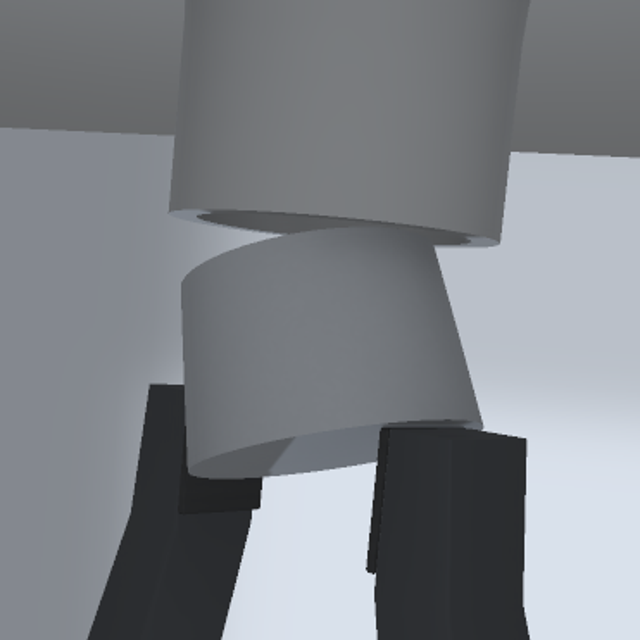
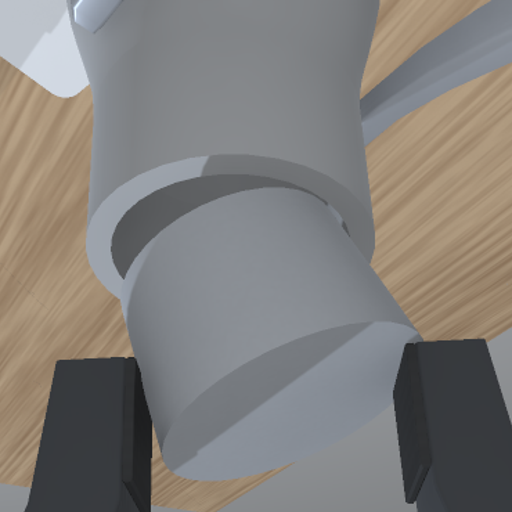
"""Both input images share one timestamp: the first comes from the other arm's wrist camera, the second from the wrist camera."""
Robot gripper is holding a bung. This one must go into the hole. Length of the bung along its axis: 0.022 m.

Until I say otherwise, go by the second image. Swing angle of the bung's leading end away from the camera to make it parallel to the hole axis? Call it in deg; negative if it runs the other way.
-1.1
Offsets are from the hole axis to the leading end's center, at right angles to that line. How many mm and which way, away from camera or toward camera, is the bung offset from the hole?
4 mm toward the camera.
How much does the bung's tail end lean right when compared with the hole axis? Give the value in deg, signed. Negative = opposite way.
20.1
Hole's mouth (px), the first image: [333, 230]
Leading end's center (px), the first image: [307, 272]
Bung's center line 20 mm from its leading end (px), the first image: [332, 433]
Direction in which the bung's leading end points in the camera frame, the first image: [-0.14, -0.98, 0.15]
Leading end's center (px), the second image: [231, 272]
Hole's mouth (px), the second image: [231, 255]
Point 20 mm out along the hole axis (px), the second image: [235, 381]
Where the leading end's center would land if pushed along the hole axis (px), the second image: [230, 239]
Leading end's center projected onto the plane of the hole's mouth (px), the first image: [312, 226]
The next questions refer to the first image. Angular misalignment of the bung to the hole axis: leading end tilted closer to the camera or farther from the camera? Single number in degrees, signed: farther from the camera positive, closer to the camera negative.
14.8
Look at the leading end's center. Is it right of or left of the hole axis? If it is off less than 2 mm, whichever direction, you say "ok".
Left
